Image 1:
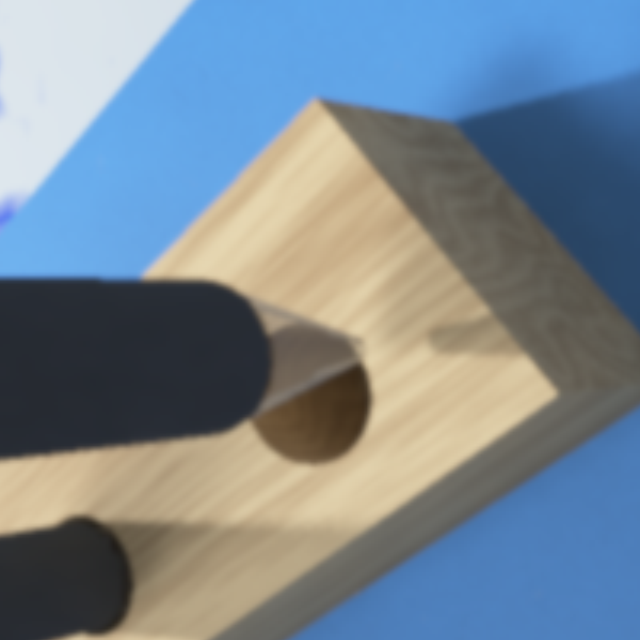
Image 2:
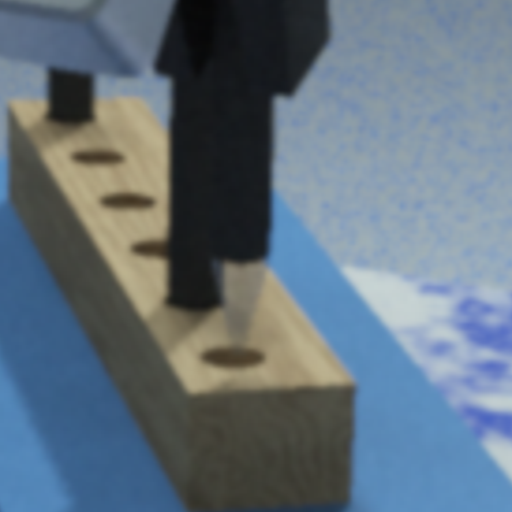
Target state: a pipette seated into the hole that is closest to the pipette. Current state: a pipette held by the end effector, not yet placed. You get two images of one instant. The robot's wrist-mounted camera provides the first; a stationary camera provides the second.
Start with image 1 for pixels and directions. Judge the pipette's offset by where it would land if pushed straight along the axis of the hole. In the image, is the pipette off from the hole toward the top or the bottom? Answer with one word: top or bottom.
top
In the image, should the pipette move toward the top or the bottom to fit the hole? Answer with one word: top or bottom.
bottom
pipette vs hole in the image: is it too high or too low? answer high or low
high
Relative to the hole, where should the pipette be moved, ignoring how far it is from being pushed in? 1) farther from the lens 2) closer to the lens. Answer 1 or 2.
1
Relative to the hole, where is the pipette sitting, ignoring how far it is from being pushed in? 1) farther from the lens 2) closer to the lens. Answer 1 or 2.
2
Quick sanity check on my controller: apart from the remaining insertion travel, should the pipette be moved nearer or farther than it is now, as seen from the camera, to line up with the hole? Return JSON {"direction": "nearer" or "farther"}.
{"direction": "farther"}
